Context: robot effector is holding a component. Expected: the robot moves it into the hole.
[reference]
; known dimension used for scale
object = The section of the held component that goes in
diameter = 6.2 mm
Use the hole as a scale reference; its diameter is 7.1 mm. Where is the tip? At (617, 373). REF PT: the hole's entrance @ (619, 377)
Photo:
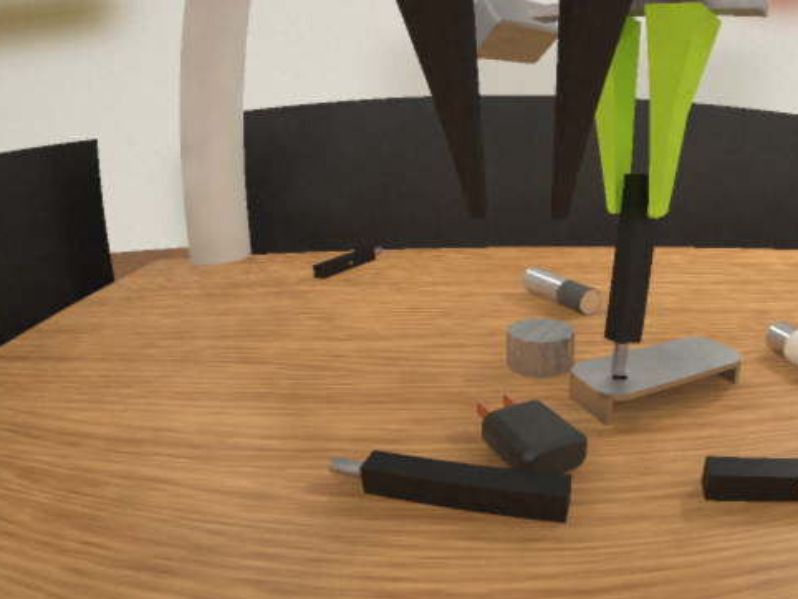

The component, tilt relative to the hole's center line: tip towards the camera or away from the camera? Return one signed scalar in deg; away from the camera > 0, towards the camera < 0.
-11
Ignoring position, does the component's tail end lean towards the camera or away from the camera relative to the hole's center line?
Away
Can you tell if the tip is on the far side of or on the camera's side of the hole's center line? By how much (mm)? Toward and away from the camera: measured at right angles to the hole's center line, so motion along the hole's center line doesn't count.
Camera's side, 0.4 mm
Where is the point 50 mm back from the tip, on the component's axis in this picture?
(633, 259)
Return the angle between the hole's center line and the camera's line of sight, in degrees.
65 degrees
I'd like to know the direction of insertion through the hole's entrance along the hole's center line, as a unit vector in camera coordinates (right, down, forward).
[-0.01, 0.94, 0.33]
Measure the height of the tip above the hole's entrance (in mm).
2.0 mm
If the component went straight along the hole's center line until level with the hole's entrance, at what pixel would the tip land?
(617, 377)
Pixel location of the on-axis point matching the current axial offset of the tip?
(620, 373)
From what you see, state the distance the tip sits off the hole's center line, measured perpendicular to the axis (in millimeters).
1.2 mm
